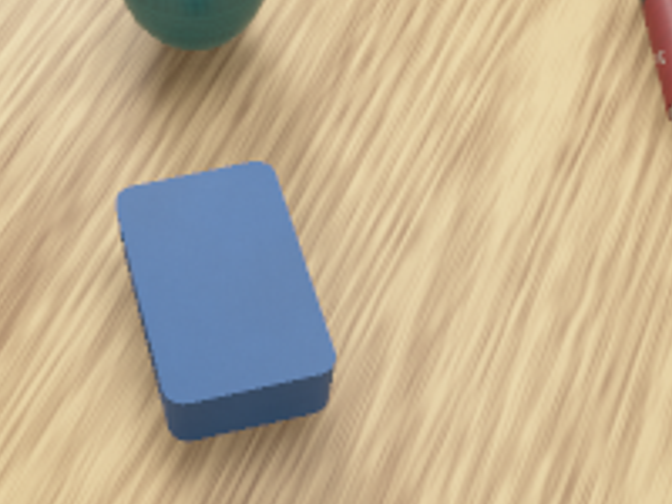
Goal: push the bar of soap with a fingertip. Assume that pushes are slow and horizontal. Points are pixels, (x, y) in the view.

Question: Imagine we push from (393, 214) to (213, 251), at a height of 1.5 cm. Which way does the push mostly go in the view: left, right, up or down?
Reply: left

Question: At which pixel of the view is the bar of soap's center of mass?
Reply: (222, 299)

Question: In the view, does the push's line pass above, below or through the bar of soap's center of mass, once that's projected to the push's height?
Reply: Above it

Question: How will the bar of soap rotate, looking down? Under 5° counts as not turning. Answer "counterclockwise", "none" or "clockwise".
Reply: counterclockwise
